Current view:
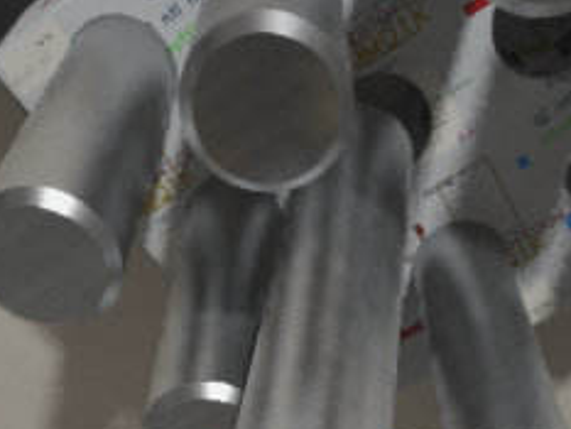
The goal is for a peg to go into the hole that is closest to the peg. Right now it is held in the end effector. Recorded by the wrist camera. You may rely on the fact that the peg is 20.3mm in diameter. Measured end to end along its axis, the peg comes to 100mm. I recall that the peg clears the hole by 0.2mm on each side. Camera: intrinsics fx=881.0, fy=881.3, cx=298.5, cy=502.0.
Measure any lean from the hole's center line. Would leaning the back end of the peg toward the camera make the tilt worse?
No
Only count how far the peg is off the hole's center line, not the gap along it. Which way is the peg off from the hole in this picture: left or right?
left
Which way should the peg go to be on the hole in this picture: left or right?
right
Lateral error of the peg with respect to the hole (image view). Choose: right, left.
Left
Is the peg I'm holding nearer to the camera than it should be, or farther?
It's nearer than it should be.
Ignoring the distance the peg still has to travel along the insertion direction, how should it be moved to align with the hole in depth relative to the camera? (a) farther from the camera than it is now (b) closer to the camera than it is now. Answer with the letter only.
a
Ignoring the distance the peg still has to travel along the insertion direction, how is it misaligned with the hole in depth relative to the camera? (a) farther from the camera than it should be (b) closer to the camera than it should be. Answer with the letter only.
b
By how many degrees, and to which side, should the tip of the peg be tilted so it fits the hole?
8° to the left
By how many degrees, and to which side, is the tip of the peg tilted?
8° to the right
